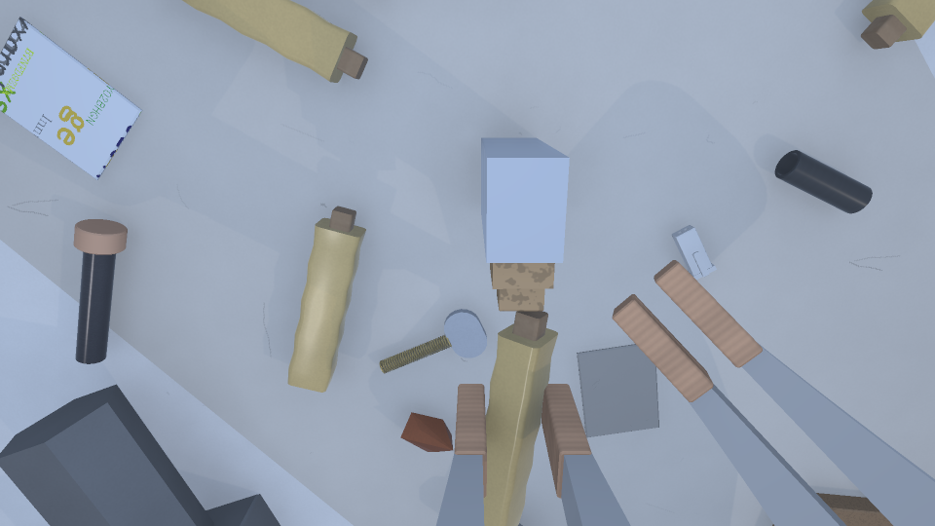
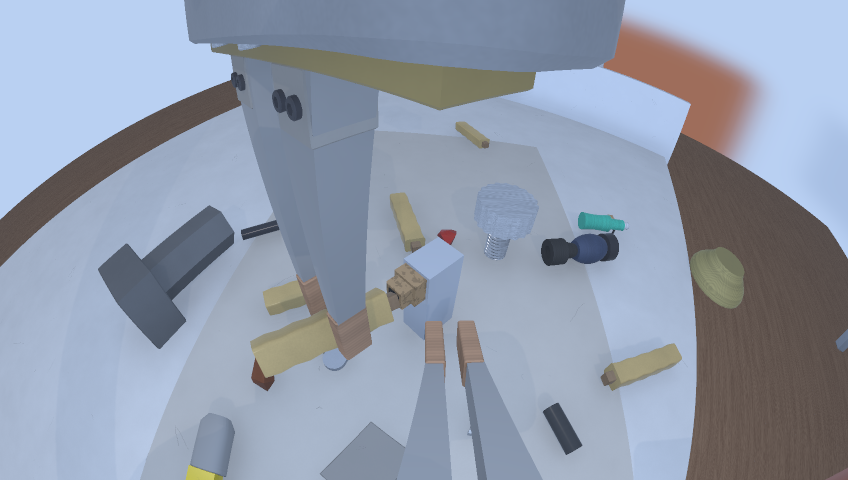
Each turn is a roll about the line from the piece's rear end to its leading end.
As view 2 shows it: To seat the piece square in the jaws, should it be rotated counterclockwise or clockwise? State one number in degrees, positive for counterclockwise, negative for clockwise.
-31
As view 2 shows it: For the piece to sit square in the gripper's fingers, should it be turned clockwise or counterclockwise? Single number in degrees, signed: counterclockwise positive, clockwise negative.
-31
